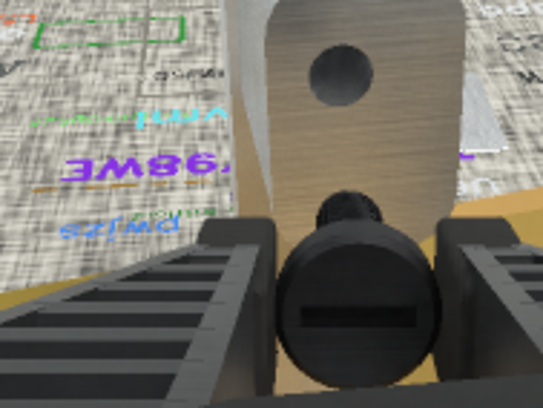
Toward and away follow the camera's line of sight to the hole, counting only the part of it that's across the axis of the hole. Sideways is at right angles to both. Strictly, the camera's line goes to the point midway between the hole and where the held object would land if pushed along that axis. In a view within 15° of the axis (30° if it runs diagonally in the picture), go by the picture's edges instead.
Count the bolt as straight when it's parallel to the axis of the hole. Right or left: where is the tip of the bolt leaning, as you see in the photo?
right
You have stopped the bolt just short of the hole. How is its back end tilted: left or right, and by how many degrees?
Left, 3°
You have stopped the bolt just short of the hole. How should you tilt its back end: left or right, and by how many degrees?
Right, 3°
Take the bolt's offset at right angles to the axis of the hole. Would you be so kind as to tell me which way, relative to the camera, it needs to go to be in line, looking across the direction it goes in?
Toward the camera
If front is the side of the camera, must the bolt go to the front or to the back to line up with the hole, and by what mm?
To the front, 5.2 mm.
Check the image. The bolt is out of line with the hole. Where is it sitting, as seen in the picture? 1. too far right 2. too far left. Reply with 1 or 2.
2
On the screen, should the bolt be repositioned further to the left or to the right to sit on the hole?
It should be repositioned further to the right.
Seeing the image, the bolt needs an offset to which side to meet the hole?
The right
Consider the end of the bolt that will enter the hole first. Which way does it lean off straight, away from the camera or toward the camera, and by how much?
Away from the camera, 18°
